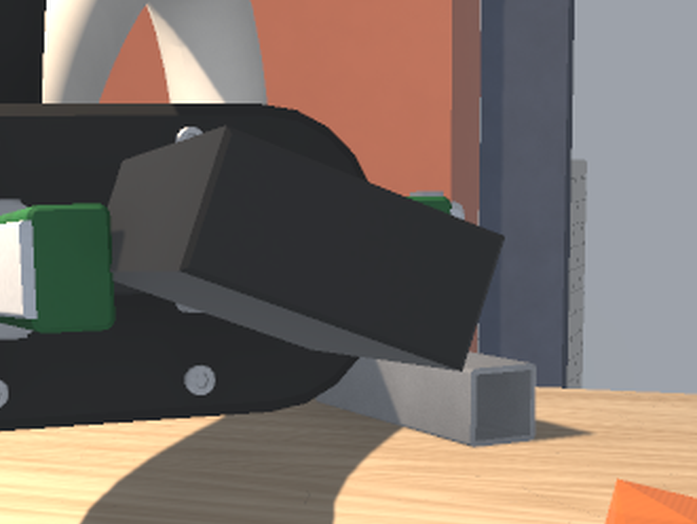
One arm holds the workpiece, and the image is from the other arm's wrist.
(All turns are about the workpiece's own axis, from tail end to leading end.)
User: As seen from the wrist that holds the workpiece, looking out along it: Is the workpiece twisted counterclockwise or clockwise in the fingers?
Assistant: Counterclockwise
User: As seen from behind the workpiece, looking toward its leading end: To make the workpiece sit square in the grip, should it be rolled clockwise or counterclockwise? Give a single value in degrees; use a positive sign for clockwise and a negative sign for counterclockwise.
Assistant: 21
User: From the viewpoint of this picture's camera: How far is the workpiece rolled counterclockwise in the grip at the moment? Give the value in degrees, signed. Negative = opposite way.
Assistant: -21
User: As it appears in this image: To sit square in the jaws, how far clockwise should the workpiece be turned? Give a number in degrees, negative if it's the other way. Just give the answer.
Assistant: -21
